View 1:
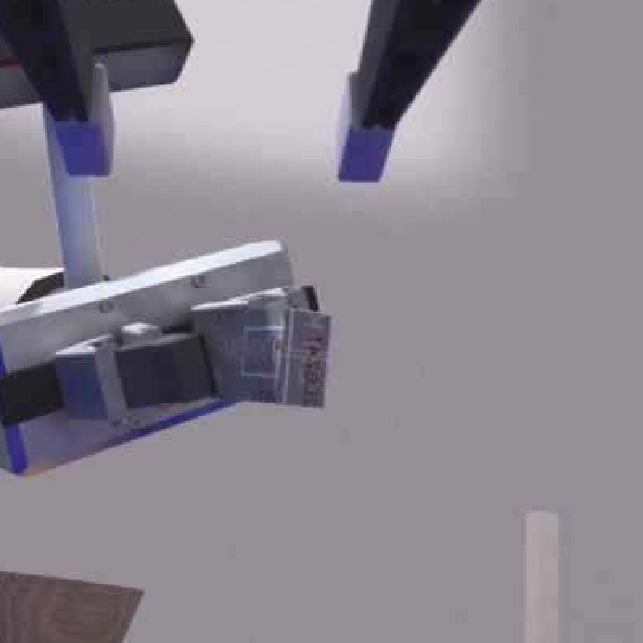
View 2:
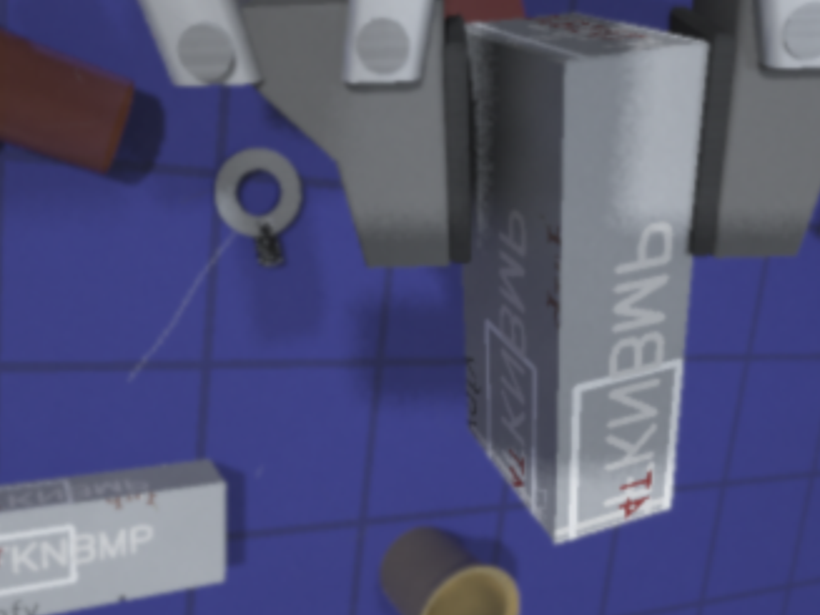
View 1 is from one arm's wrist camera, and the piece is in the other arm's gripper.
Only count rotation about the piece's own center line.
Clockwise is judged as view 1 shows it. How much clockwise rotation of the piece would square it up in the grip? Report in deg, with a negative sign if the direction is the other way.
-22
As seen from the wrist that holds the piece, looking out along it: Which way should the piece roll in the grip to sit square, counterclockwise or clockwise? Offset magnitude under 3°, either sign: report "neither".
Clockwise
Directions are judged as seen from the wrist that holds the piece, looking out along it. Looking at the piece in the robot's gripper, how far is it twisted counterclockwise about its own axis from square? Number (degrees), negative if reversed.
22
